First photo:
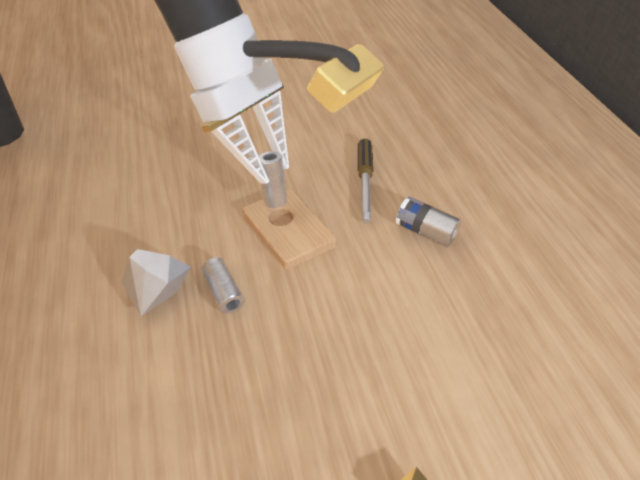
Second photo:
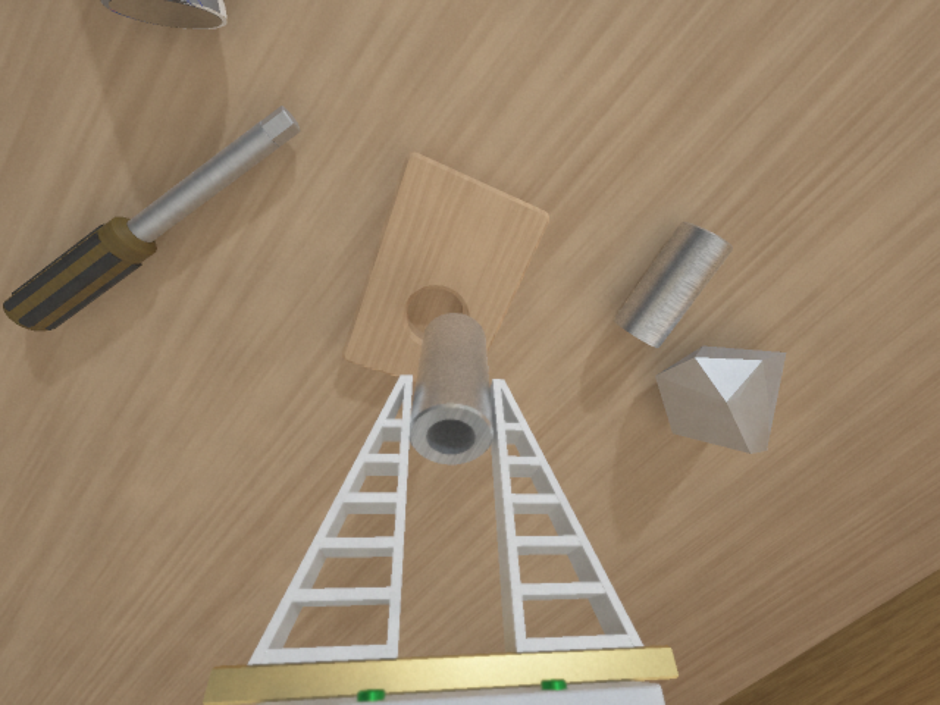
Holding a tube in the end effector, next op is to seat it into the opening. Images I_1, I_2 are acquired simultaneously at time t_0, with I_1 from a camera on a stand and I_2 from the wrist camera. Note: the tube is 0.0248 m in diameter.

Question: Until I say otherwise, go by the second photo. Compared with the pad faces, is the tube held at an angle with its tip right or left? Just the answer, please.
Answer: right

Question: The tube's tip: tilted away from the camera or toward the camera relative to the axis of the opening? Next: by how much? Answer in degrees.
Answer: toward, 9 degrees

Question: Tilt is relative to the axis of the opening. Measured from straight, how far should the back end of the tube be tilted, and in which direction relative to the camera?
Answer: 9°, toward the camera

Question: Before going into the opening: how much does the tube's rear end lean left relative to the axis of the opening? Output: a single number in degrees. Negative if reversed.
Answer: 6

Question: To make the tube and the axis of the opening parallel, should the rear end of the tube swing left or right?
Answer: right
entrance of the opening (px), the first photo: [280, 216]
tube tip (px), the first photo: [275, 201]
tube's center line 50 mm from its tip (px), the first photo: [270, 159]
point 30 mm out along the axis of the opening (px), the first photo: [279, 195]
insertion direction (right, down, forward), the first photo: [-0.02, 0.69, 0.73]
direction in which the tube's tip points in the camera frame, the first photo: [0.07, 0.79, 0.60]
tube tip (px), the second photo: [454, 340]
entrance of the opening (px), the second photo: [435, 317]
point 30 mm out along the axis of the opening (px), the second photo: [437, 344]
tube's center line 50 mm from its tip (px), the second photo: [451, 431]
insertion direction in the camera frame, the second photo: [-0.10, -0.42, 0.90]
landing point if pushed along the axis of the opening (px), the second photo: [450, 318]
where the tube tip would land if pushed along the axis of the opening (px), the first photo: [276, 219]
